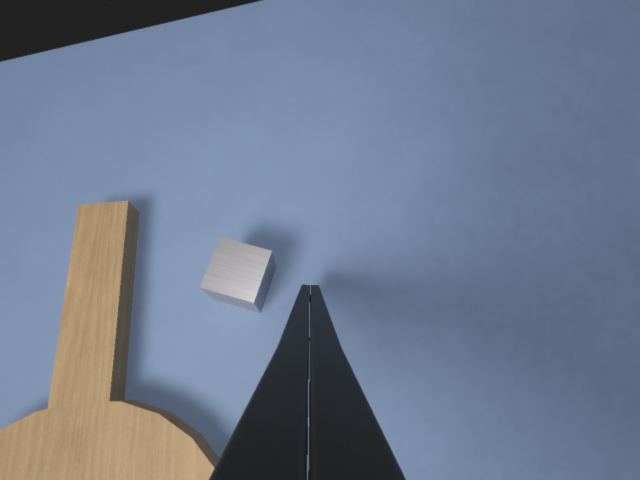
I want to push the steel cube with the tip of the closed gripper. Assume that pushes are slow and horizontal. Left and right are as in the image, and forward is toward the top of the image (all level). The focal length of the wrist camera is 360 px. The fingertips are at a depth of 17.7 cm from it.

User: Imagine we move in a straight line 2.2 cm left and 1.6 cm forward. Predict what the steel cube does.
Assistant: It slides, and turns counterclockwise by about 10° (seen from above).

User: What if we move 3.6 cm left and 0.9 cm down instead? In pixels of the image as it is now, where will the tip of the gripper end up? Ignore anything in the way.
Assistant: [240, 299]
